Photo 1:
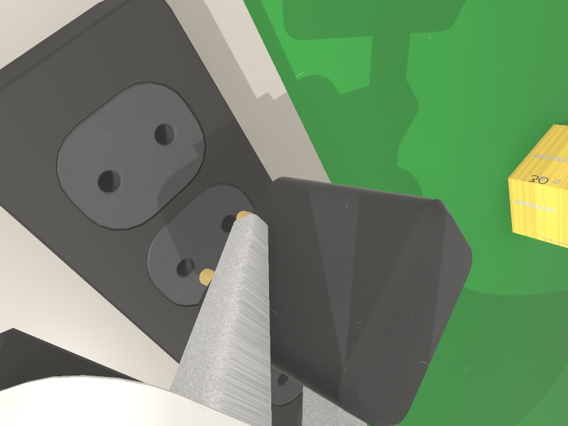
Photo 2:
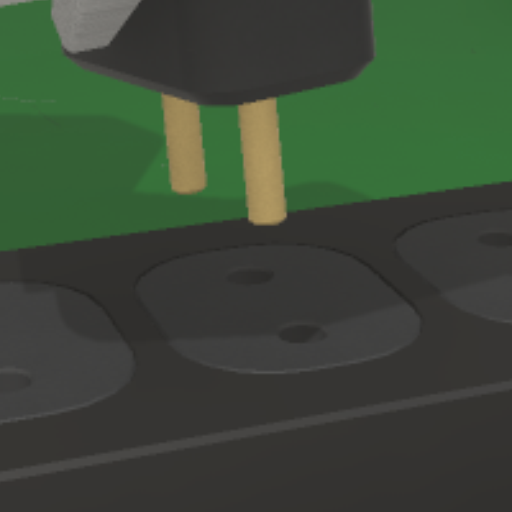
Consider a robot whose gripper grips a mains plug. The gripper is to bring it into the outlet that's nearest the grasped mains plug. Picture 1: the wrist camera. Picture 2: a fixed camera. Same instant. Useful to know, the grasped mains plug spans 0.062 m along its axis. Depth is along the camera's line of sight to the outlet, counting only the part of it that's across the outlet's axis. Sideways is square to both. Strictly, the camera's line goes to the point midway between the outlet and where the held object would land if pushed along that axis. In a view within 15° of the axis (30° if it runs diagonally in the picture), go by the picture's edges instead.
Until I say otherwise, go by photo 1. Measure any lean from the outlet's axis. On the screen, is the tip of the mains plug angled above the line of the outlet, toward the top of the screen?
No

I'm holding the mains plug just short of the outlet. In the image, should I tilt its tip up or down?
Up

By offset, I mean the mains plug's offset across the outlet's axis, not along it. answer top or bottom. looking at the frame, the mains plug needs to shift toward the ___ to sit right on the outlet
bottom

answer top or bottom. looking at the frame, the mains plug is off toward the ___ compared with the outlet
top

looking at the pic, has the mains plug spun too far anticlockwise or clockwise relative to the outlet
anticlockwise

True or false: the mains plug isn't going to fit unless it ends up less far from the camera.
False

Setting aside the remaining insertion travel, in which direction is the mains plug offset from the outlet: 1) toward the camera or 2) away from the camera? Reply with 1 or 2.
1
